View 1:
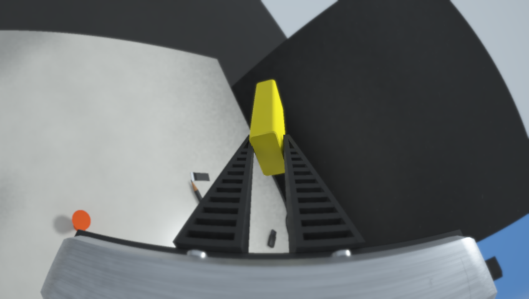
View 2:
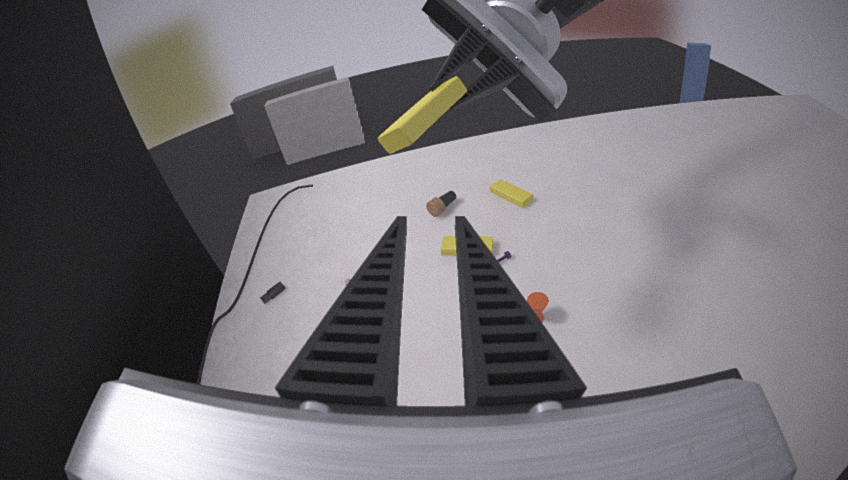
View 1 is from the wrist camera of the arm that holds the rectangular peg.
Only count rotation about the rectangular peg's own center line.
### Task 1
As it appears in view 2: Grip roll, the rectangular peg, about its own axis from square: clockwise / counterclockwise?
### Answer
Clockwise
